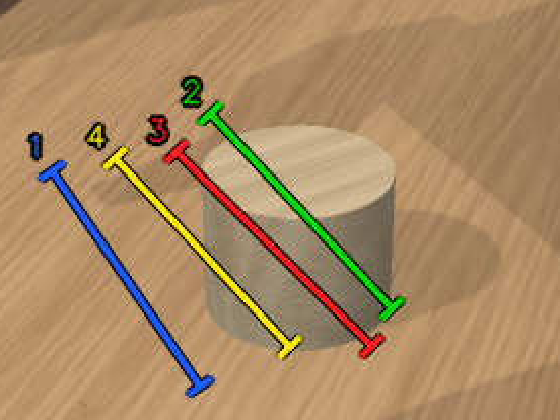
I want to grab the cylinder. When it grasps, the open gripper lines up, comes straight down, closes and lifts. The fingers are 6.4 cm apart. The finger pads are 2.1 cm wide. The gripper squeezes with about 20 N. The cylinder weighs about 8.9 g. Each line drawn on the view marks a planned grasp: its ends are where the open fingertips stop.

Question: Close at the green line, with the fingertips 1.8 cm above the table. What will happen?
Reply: It's held firmly, and lifts cleanly.
